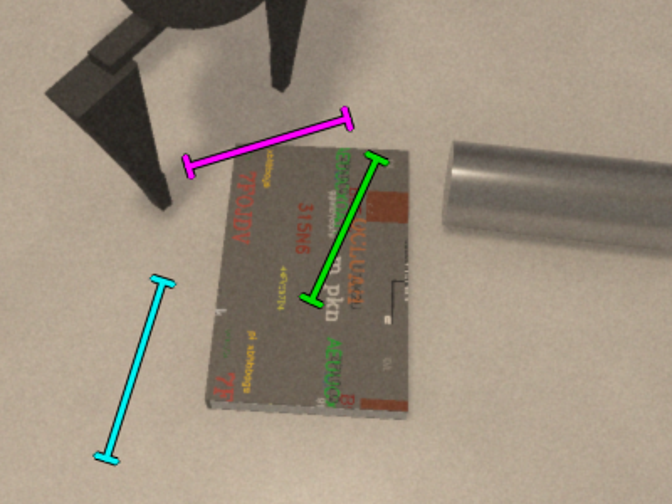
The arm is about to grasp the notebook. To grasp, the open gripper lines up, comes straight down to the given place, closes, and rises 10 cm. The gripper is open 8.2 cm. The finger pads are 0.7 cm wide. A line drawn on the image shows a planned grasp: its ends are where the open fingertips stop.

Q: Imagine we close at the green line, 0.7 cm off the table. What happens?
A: A finger hits the notebook on the way in.
